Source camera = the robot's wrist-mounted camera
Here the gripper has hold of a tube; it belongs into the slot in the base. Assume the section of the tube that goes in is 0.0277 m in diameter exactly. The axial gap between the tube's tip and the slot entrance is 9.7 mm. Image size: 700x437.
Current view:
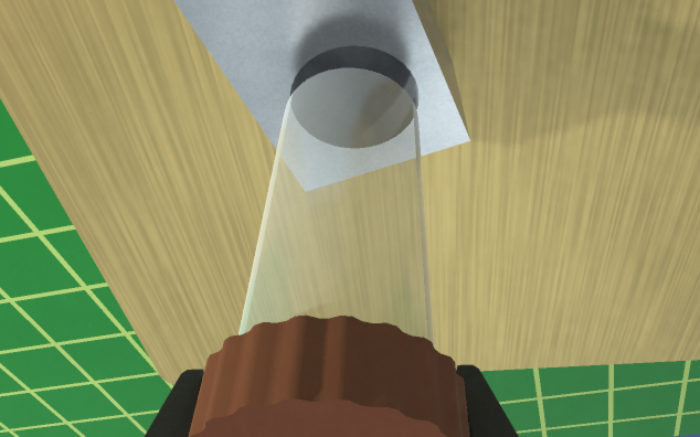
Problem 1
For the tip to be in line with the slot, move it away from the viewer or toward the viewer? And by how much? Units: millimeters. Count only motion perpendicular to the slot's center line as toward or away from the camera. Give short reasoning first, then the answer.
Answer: Tip at (351, 120), slot at (354, 100)
Gap along the axis ≈ 9.7 mm
Pushed straight in, it lands at (351, 92)
Its miss has a component of 8.1 px toward the viewer
Scale that way ≈ 3.59 px/mm
Offset = 8.1 / 3.59 = 2.3 mm
Final answer: 2.3 mm away
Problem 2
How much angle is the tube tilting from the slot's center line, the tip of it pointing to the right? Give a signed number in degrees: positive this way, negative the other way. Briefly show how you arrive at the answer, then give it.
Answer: Tip at (351, 120)
50 mm back along its center line: (336, 340)
If it were straight, that would be at (349, 341)
The difference has a component of 12.8 px to the left
At about 6.98 px/mm, that's 12.8 / 6.98 = 1.8 mm
Its back end leans asin(1.8 / 50) = 2° that way, so its tip points to the right
Final answer: 2
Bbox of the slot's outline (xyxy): [290, 45, 418, 148]
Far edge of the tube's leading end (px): (351, 164)
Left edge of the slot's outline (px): (290, 100)
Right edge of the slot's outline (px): (418, 100)
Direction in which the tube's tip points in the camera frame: [0.03, -0.61, 0.79]
